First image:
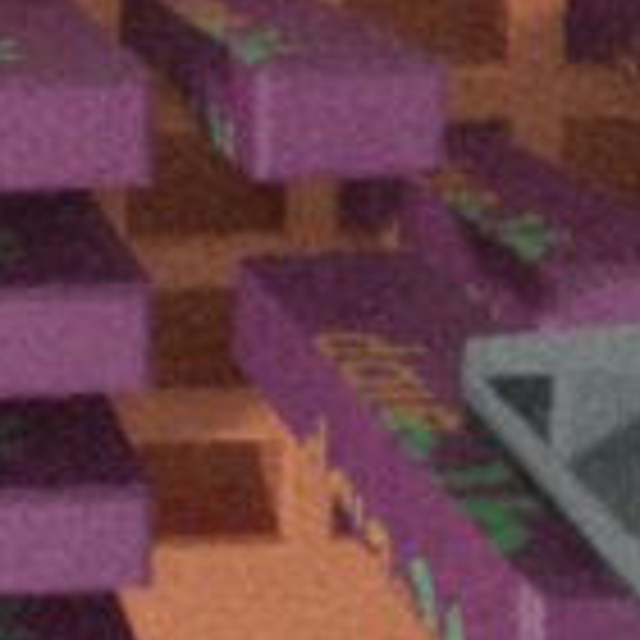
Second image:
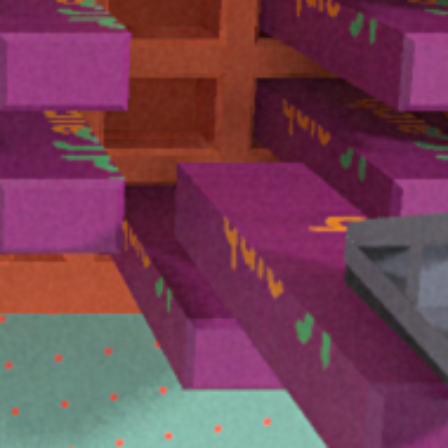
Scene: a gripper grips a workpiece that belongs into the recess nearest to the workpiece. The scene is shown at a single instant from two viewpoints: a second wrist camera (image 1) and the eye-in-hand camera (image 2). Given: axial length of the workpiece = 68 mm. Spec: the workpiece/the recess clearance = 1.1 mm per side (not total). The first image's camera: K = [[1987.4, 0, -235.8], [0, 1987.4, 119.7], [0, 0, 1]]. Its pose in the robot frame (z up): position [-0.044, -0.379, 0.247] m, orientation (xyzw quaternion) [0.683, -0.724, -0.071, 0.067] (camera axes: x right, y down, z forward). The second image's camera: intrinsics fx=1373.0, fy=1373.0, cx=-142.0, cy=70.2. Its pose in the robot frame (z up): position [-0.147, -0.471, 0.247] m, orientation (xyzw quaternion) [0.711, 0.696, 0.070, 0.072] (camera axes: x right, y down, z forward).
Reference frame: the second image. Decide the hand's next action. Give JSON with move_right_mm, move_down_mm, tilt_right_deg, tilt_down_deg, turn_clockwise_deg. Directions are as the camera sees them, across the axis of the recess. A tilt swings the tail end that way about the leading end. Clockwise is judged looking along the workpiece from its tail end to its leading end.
{"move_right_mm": 0.3, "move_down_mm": 0.0, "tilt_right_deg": 0, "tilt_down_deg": 0, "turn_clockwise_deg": 0}
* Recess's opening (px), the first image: (207, 185)
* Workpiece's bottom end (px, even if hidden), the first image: (322, 301)
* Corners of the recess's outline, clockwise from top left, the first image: (127, 136), (289, 130), (287, 233), (127, 239)
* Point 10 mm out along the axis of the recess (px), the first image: (228, 207)
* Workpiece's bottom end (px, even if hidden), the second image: (235, 196)
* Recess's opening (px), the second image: (161, 114)
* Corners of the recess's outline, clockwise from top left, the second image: (106, 78), (218, 78), (214, 150), (104, 150)
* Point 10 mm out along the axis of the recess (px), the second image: (175, 129)
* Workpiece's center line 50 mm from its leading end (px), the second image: (383, 354)
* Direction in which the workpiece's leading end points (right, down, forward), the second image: [0.00, -0.20, 0.98]
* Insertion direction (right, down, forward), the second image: [0.00, -0.20, 0.98]
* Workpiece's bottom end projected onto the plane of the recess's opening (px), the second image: (159, 114)
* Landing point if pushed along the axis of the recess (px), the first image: (210, 185)
